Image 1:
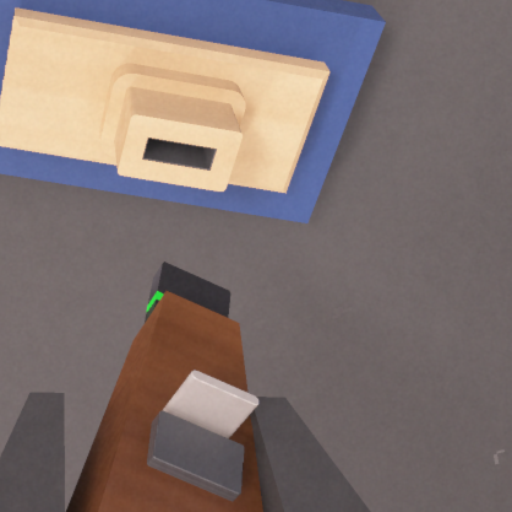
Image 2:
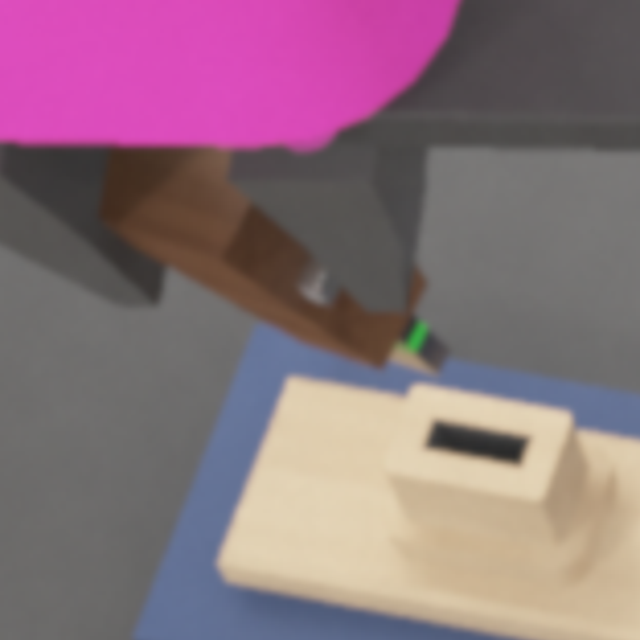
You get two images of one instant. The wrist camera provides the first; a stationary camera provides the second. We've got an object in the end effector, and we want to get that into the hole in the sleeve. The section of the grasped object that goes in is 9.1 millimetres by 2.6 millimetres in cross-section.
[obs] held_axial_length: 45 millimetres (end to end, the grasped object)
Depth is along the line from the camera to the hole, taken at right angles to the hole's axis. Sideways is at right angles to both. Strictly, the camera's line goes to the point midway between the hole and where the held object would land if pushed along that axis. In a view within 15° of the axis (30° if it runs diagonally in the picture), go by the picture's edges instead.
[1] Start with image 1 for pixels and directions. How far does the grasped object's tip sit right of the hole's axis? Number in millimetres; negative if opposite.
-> -2.1
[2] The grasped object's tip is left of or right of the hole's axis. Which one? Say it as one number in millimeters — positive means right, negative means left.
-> -2.1
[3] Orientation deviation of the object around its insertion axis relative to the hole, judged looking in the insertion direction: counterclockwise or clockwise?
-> clockwise
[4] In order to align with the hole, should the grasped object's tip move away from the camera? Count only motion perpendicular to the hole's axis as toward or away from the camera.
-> No
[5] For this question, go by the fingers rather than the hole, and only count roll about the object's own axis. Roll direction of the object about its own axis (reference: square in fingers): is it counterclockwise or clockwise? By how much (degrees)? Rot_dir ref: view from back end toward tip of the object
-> Clockwise, 21 degrees
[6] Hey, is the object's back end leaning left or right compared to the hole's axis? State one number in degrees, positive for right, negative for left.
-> -13
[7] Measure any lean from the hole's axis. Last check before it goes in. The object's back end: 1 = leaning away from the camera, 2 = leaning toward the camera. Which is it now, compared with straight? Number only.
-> 1
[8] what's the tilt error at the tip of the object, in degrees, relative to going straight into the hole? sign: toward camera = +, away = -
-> +3°
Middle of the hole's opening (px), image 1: (179, 154)
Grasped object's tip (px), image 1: (192, 282)
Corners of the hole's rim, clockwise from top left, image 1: (148, 138), (215, 149), (209, 169), (143, 158)
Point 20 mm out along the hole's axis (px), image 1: (197, 227)
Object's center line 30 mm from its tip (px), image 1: (163, 476)
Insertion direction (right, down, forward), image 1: [0.01, -0.58, 0.82]
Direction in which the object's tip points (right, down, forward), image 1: [0.22, -0.65, 0.73]
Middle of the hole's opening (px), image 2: (477, 442)
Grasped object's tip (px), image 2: (405, 350)
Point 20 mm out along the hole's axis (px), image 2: (434, 337)
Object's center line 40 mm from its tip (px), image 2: (210, 171)
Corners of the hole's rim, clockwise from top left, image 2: (434, 419), (530, 437), (520, 466), (423, 447)
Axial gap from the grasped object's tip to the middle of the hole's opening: 25.6 mm
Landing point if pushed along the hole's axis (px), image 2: (460, 484)
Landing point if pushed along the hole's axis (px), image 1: (170, 182)
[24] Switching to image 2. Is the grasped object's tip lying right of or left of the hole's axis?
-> Left
